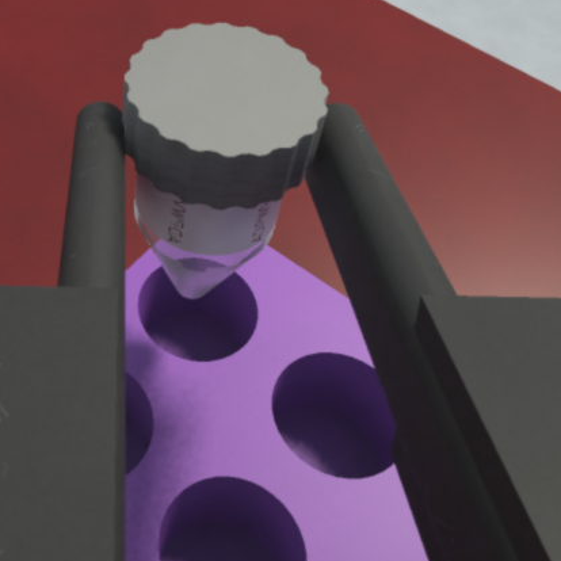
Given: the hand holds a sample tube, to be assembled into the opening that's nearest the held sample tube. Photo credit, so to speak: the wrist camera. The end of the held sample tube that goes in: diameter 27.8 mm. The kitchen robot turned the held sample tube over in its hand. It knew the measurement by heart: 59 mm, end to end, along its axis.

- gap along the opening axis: 18.3 mm
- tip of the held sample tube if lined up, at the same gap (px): (202, 262)

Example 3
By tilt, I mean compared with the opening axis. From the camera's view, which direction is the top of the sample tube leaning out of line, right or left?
Right

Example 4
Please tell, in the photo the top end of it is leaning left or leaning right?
right

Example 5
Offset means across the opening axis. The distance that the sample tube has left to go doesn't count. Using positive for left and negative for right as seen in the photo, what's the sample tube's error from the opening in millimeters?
+1.9 mm

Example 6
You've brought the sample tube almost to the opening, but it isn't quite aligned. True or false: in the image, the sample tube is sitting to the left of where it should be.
True
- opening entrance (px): (197, 307)

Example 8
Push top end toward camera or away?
toward

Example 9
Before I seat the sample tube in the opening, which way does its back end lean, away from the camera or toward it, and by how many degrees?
Away from the camera, by 3 degrees.
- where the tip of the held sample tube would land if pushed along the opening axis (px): (186, 329)
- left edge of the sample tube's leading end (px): (175, 282)

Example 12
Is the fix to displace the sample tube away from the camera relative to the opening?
Yes

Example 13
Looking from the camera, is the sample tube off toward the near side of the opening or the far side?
Near side
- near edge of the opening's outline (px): (191, 360)
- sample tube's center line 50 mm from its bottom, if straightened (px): (208, 127)
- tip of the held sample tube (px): (191, 285)
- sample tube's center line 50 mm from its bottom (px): (219, 119)
